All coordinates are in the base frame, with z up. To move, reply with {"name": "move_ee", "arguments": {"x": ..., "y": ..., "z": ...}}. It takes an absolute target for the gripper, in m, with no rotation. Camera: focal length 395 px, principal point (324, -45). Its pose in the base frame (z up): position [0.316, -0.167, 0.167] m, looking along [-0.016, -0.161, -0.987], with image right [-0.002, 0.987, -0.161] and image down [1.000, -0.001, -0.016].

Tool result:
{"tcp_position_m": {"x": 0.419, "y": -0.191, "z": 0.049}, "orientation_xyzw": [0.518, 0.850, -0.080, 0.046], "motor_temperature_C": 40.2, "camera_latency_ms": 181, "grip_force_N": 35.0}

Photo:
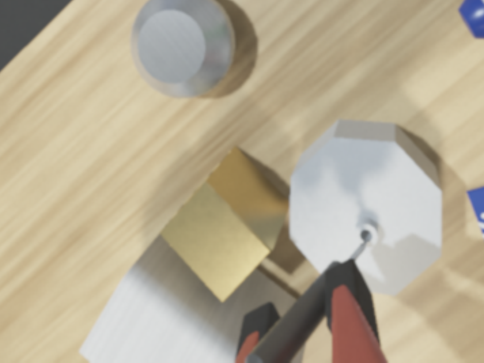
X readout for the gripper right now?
0.419
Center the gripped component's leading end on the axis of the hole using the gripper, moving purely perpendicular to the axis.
{"name": "move_ee", "arguments": {"x": 0.417, "y": -0.191, "z": 0.049}}
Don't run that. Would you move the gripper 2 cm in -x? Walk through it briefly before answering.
Now at {"x": 0.419, "y": -0.191, "z": 0.049}
Move by {"x": -0.020, "y": 0.000, "z": 0.000}
x: 0.419 - 0.020 = 0.399
y: -0.191 + 0.000 = -0.191
z: 0.049 + 0.000 = 0.049
Final answer: {"name": "move_ee", "arguments": {"x": 0.399, "y": -0.191, "z": 0.049}}
